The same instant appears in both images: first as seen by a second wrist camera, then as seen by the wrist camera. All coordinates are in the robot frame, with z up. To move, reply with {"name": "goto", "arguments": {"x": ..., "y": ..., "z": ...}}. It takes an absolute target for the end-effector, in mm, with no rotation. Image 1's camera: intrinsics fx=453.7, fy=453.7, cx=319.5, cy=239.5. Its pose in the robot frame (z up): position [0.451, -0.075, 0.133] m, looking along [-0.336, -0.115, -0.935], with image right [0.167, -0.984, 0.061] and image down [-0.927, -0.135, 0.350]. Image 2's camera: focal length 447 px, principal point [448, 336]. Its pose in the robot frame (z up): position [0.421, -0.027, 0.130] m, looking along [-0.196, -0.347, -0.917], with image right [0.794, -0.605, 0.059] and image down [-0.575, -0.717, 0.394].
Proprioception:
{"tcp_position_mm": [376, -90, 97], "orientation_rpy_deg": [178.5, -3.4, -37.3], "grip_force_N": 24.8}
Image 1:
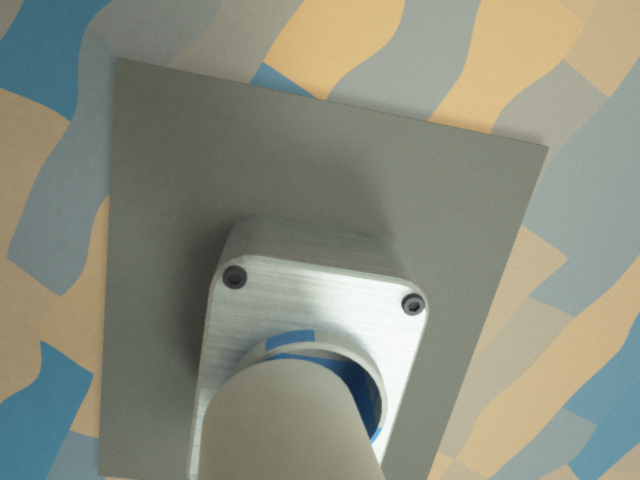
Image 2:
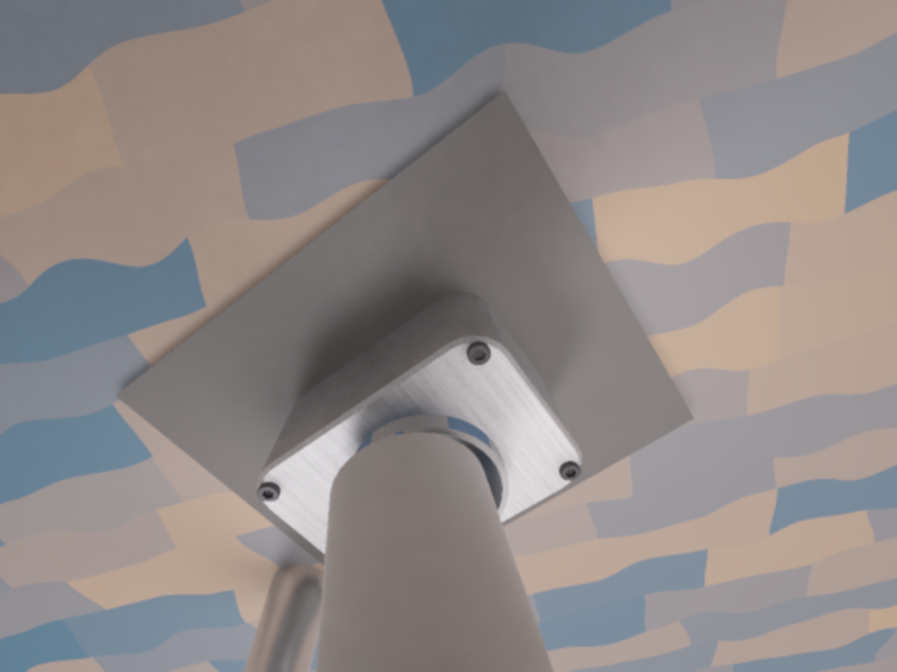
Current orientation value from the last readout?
[178.5, -3.4, -37.3]
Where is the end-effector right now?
[376, -90, 97]
